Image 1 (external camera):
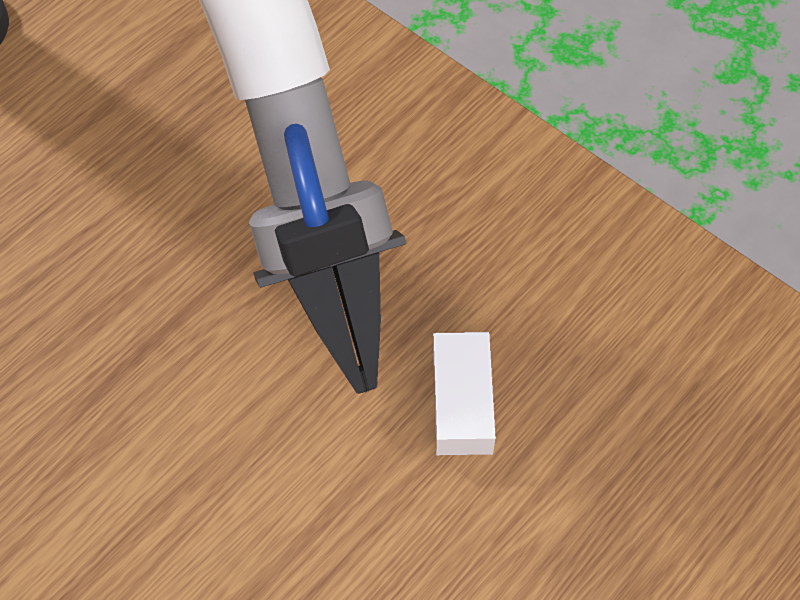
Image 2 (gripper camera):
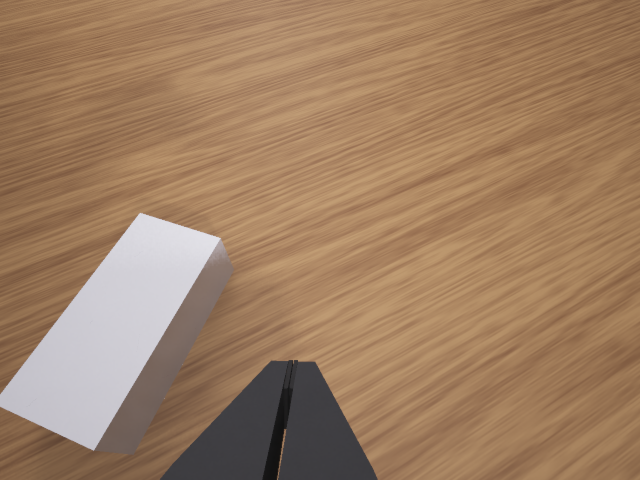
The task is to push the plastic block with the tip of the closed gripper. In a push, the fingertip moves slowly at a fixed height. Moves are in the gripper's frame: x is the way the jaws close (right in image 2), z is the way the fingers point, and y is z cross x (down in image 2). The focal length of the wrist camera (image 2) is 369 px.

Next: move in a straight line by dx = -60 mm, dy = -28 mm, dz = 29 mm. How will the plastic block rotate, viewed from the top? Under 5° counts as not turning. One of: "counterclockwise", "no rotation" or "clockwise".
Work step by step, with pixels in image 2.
The push goes from [293, 378] to [144, 263].
In image 2, it goes mostly left.
The center of mass is at [137, 323]. Projected to the push's height, it's at [126, 315].
The push's line passes above the center of mass.
Pushing left, above the center of mass, turns it counterclockwise.
Answer: counterclockwise

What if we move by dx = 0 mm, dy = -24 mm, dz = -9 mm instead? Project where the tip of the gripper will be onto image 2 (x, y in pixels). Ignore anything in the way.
[290, 320]
